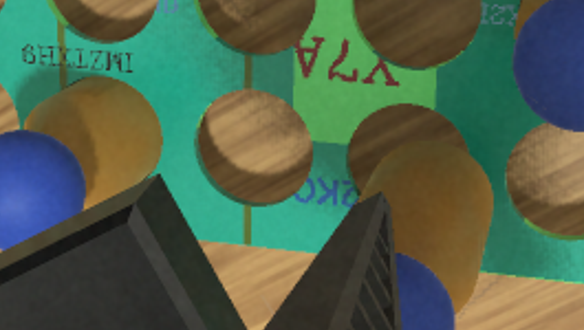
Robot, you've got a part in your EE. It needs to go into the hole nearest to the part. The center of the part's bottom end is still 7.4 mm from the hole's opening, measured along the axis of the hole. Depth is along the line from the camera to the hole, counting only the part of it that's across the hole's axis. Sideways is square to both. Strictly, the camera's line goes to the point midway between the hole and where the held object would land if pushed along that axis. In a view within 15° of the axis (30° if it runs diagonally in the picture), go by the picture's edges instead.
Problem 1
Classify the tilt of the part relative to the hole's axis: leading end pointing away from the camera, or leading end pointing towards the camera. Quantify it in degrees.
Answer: 0 deg

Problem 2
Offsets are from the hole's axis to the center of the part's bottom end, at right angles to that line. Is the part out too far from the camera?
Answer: Yes

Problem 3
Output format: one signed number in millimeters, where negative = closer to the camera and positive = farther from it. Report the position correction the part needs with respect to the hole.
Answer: -1.6

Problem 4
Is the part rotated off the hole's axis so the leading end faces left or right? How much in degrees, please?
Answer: left, 1 deg
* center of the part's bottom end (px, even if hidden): [430, 199]
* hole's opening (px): [407, 164]
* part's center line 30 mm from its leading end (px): [404, 266]
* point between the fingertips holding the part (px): [404, 269]
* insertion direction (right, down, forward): [0.18, -0.29, 0.94]
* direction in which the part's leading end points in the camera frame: [0.18, -0.31, 0.94]
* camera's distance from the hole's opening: 21.0 cm
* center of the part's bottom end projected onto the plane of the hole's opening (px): [436, 186]
